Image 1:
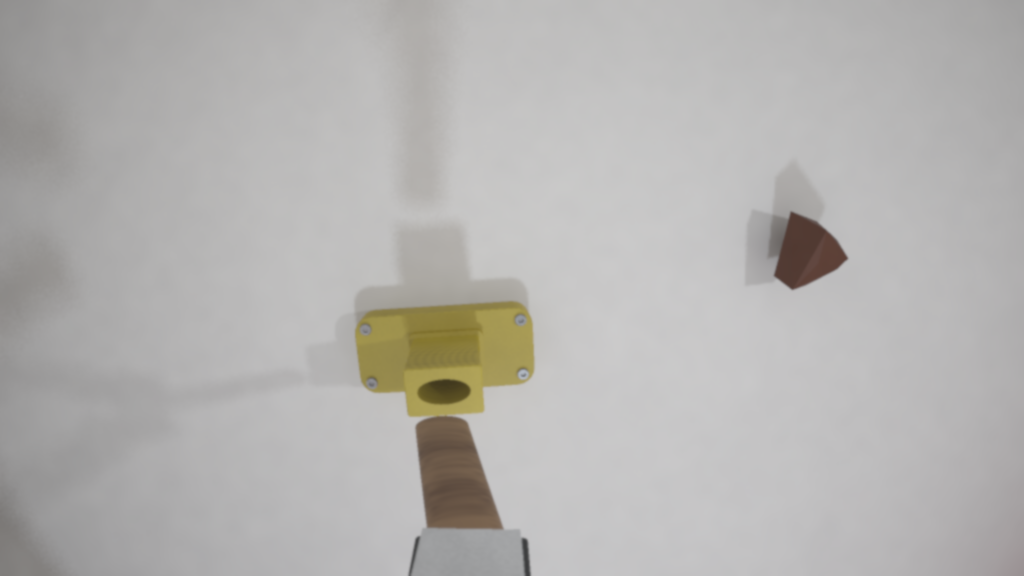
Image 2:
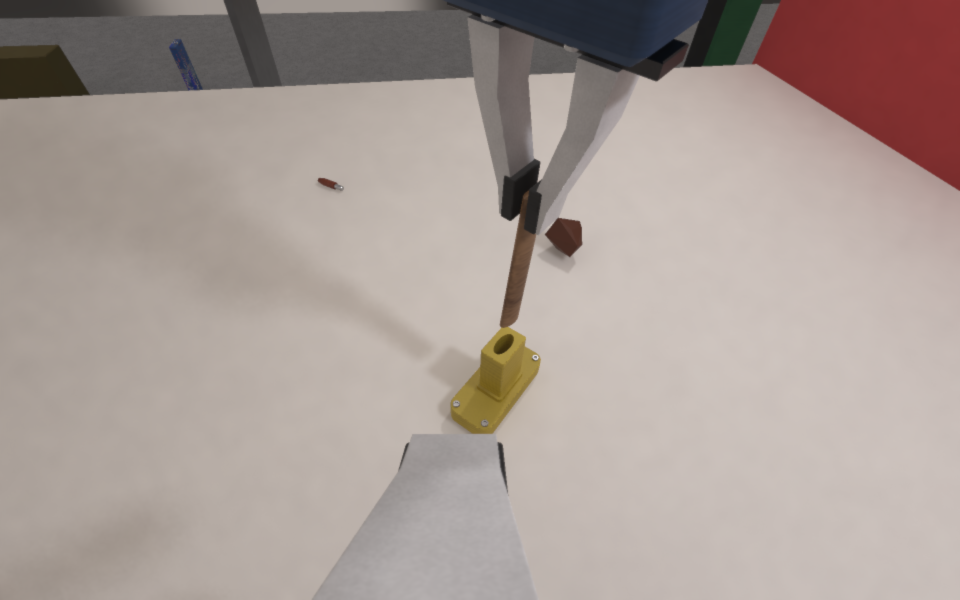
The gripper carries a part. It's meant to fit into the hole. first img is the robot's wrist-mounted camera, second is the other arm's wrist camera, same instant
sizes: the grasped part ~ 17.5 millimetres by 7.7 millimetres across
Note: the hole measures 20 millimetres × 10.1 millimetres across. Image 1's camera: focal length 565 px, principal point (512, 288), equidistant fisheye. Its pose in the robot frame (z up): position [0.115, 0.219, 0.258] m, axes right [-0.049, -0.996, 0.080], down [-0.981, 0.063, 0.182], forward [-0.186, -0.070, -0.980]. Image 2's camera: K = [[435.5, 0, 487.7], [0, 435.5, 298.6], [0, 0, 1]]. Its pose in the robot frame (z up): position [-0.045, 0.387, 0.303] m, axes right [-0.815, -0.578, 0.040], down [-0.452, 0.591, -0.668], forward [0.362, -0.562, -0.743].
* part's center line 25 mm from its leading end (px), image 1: (449, 460)
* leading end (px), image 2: (508, 321)
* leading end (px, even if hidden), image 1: (441, 425)
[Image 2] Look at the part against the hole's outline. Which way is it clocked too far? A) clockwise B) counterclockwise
A
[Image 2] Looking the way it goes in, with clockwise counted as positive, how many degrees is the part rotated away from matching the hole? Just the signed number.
+4
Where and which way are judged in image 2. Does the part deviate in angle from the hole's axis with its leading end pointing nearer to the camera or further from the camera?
nearer
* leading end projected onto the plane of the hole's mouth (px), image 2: (506, 345)
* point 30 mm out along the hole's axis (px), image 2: (507, 315)
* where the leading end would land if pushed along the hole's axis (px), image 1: (444, 396)
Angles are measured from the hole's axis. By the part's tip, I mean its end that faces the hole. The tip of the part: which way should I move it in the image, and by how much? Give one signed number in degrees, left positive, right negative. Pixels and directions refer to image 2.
-3°
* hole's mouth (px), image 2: (503, 343)
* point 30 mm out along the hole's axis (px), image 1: (440, 425)
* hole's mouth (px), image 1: (443, 392)
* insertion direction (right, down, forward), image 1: [-0.08, -0.18, 0.98]
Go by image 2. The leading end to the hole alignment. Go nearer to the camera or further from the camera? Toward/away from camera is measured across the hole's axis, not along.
further
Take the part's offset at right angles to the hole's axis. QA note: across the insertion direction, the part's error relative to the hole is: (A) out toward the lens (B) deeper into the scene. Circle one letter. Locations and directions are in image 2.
A
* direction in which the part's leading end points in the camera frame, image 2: [-0.11, 0.73, 0.67]
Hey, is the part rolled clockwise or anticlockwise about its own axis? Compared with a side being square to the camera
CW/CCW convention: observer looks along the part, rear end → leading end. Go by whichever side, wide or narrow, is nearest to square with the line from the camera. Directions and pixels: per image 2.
clockwise
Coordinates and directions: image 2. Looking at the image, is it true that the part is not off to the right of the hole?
No
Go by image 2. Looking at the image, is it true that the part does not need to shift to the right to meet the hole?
Yes
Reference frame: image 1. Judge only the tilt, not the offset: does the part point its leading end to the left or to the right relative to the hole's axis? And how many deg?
7 degrees left
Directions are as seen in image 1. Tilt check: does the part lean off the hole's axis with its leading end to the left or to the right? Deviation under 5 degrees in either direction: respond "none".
left
